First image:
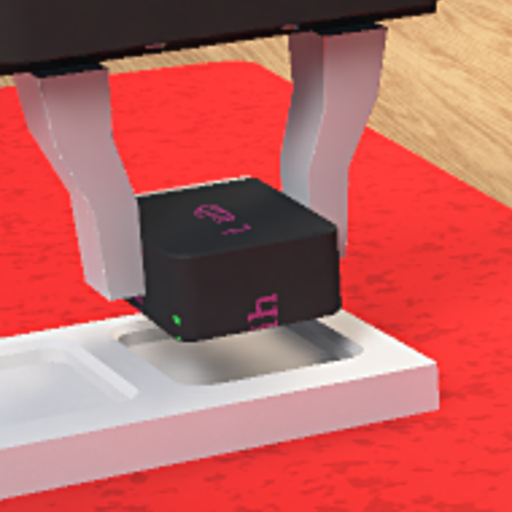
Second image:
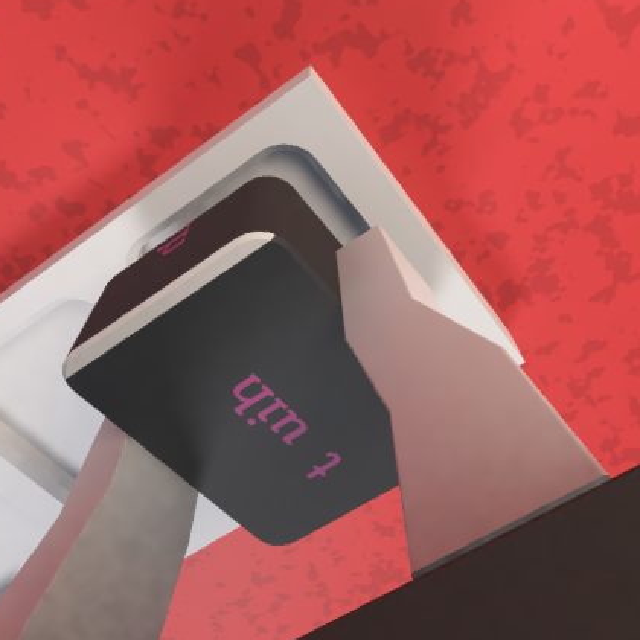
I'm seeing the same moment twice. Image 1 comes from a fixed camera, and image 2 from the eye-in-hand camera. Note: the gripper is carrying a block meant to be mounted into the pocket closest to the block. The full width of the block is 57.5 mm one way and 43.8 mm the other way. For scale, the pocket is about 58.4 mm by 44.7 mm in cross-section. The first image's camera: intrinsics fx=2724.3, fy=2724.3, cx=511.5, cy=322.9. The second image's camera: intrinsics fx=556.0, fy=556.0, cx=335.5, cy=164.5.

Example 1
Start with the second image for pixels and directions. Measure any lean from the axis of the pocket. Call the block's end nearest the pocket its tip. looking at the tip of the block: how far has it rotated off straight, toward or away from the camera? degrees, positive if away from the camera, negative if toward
-2°
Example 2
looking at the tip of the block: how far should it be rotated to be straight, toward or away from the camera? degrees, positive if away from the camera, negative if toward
+2°
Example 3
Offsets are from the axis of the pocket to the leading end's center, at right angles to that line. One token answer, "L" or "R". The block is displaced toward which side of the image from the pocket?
L
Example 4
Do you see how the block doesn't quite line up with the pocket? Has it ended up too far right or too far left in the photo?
It's ended up too far left.
